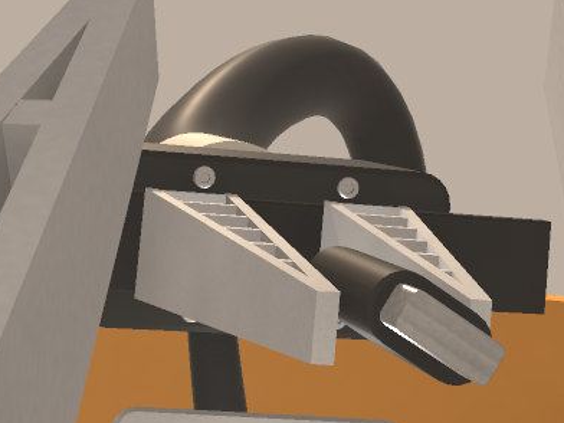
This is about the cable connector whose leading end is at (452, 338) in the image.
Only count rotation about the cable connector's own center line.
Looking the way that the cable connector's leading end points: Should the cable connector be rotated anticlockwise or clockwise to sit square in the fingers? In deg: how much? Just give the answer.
29.0° clockwise
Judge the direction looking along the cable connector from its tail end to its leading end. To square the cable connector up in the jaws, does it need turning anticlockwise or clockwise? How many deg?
29.0° clockwise
